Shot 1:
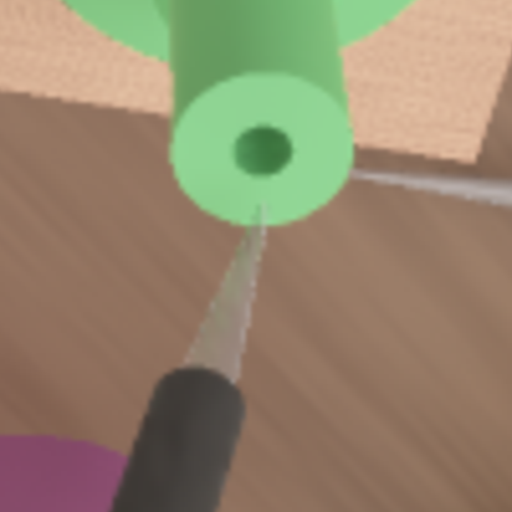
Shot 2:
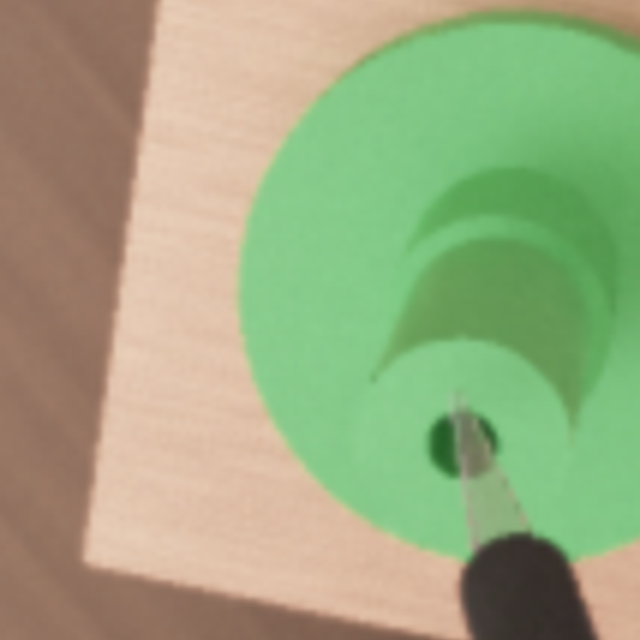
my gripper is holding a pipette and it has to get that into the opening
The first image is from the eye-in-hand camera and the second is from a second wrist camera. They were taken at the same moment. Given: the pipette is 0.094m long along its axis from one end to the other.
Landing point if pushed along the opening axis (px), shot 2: [459, 387]

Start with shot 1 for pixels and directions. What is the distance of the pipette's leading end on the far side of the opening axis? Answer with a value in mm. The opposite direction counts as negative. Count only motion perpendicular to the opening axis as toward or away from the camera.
+5

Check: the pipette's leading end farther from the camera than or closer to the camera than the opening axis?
Farther
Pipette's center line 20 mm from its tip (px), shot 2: [488, 496]
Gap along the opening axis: 3 mm

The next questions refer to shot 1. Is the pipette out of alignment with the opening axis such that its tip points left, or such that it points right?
Right

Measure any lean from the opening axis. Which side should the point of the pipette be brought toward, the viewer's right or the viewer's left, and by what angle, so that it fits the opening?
The viewer's left, 11.6°
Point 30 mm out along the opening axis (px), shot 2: [425, 573]
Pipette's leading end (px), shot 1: [265, 206]
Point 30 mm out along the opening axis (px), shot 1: [277, 337]
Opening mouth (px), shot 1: [262, 151]
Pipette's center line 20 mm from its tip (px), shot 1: [229, 311]
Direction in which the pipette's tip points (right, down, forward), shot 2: [-0.14, -0.48, 0.87]

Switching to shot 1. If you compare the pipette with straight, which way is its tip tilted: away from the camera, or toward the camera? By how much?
Away from the camera, 6.2 degrees

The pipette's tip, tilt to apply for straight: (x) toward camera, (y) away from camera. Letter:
x
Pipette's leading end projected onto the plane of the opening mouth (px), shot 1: [263, 192]
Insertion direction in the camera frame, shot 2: [0.07, -0.40, 0.91]
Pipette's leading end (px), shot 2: [456, 396]
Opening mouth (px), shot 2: [462, 445]
